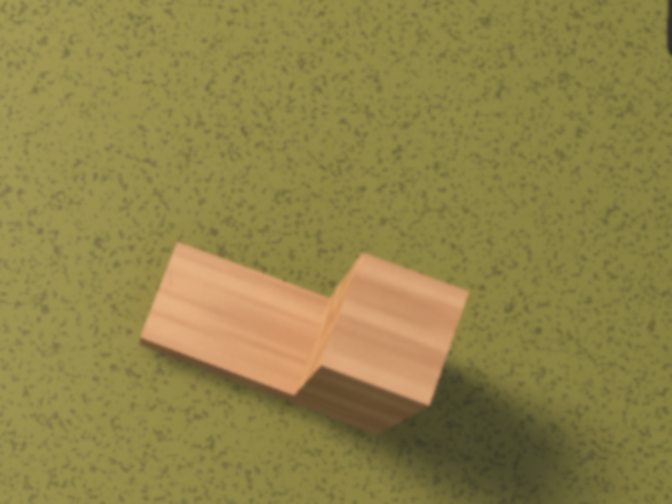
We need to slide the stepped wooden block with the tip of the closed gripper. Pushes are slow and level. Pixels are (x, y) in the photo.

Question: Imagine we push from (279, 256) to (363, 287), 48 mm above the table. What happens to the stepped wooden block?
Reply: It slides, and turns clockwise by about 15° (seen from above).

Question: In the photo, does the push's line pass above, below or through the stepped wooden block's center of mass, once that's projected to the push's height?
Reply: Above it

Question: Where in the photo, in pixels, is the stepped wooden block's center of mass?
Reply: (334, 343)
